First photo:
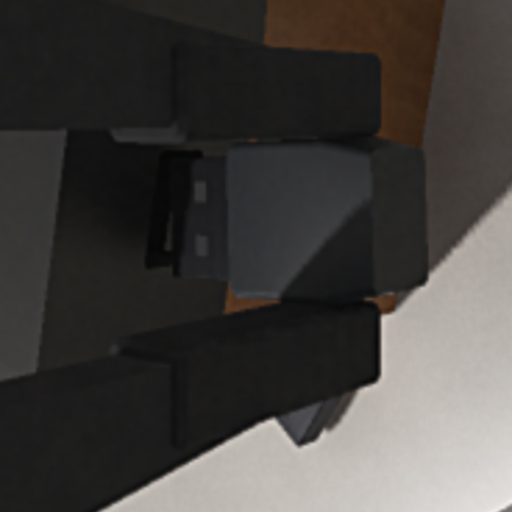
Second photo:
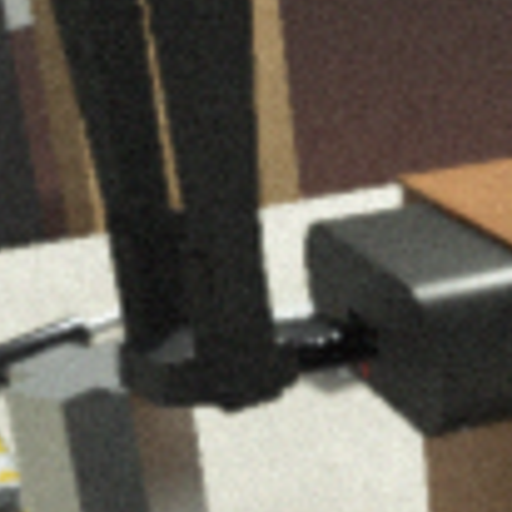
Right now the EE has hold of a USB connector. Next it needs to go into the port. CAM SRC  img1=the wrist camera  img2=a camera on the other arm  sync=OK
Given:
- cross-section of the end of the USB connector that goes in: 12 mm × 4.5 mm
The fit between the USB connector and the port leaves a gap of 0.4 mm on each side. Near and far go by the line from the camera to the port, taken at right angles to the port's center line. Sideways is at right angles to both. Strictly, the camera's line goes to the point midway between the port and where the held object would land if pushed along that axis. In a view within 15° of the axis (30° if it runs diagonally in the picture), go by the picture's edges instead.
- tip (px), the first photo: (190, 216)
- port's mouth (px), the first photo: (174, 208)
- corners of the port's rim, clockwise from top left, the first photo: (159, 150), (203, 149), (187, 263), (143, 270)
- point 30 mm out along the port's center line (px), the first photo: (382, 294)
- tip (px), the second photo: (343, 336)
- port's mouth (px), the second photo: (363, 334)
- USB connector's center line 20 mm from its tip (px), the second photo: (218, 360)
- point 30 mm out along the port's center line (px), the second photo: (154, 375)
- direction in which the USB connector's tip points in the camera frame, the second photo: [0.77, -0.23, 0.60]
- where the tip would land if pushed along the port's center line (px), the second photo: (363, 332)
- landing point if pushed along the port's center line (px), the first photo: (172, 209)

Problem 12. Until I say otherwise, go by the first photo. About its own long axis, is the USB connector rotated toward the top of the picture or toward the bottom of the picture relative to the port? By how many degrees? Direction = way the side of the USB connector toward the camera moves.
0 degrees

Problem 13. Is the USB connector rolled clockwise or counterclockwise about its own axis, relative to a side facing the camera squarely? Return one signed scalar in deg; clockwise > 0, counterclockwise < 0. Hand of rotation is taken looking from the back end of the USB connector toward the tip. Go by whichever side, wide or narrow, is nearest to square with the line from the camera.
-5

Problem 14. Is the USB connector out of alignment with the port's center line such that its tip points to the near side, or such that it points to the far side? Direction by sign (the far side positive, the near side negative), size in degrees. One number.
11

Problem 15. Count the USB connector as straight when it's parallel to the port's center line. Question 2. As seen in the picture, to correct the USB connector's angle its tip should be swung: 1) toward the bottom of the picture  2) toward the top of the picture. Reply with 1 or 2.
2

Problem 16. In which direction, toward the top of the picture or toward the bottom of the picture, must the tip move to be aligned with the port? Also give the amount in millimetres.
up, 0.1 mm

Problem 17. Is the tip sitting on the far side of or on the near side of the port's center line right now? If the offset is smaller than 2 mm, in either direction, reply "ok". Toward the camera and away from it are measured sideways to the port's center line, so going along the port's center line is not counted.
ok

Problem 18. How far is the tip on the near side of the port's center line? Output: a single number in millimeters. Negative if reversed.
0.2
